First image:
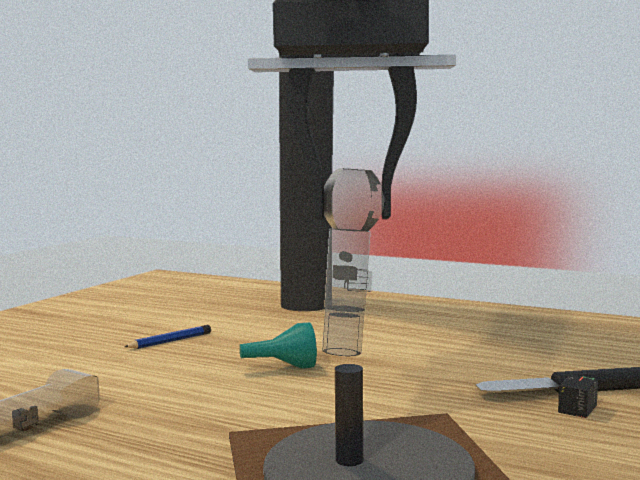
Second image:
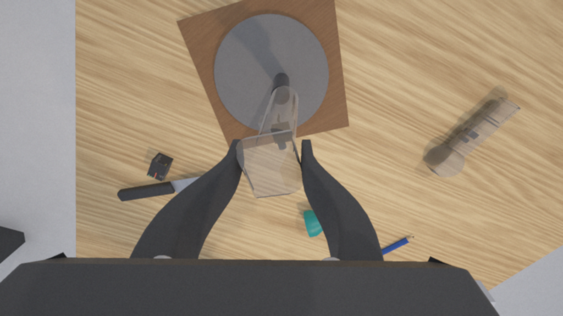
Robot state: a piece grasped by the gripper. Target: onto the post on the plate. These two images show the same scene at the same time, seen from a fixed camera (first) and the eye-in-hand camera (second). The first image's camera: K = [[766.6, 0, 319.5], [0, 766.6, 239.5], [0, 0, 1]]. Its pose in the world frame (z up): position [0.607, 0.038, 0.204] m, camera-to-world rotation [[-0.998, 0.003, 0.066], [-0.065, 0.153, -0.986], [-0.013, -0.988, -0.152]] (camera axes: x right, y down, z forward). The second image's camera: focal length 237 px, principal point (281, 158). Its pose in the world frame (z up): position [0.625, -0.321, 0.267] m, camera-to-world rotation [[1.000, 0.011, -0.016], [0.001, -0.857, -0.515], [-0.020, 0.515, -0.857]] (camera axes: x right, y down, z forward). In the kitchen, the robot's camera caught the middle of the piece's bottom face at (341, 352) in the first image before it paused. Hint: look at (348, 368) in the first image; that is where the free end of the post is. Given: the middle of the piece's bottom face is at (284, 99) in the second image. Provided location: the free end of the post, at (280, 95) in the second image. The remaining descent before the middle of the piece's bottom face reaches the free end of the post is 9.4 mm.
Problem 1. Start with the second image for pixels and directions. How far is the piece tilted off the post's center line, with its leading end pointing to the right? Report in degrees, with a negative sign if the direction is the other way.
4
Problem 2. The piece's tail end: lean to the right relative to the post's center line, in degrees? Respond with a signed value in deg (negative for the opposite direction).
-4
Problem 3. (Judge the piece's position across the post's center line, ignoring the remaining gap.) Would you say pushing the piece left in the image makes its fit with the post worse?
No
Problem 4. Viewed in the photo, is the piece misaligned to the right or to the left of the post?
Right
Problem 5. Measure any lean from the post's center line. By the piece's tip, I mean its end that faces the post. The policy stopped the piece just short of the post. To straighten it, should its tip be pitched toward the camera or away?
Its tip should be pitched away from the camera.
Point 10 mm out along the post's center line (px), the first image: (348, 351)
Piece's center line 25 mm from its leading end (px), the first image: (344, 308)
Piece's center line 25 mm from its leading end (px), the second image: (282, 112)
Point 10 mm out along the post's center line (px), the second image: (280, 99)
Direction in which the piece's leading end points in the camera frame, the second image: [0.09, -0.59, 0.80]
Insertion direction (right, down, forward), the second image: [0.02, -0.51, 0.86]
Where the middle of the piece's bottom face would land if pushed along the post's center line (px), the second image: (284, 95)
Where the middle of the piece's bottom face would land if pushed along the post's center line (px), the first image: (342, 368)
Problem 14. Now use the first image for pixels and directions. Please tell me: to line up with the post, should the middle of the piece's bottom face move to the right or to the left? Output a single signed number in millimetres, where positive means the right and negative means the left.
3.8
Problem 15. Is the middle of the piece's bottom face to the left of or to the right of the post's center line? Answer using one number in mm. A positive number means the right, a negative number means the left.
-3.8
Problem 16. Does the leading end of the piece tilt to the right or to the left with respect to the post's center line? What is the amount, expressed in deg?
4° left
